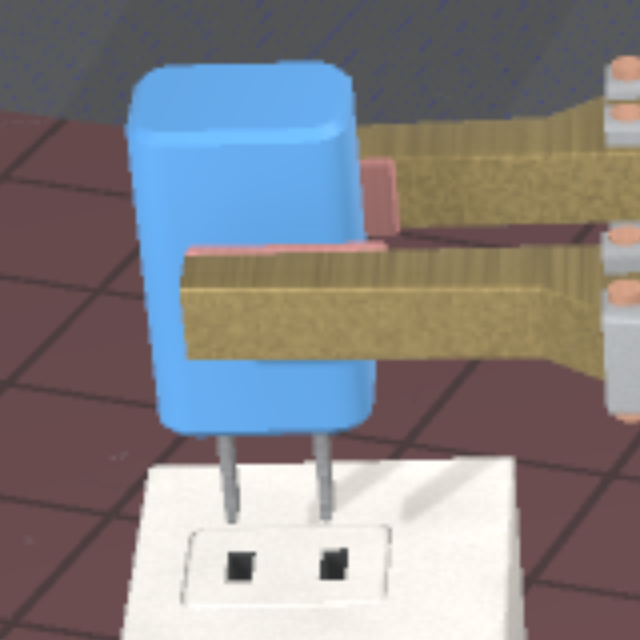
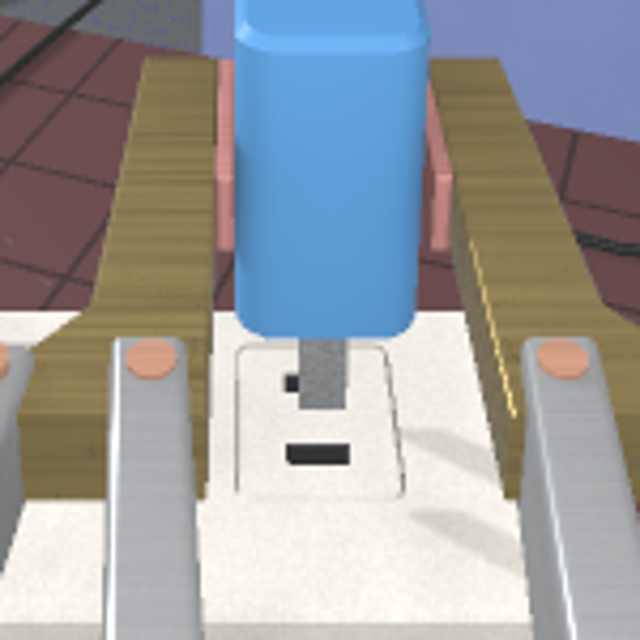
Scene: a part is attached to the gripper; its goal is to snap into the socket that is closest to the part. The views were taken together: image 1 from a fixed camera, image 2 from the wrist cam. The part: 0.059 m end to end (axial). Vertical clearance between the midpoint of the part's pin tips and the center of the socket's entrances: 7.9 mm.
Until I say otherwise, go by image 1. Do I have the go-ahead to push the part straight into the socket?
Yes. It's lined up and straight, so guide it straight in.
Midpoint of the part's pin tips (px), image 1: [280, 512]
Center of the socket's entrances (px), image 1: [287, 565]
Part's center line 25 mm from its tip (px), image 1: [263, 343]
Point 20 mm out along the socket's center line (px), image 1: [273, 432]
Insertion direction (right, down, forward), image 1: [0.00, 0.78, 0.63]
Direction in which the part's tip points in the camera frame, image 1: [0.00, 0.78, 0.63]
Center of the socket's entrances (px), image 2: [315, 416]
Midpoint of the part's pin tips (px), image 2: [319, 370]
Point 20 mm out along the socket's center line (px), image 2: [318, 299]
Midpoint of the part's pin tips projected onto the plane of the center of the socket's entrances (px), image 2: [318, 416]
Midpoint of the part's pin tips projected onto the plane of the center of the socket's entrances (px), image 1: [286, 564]
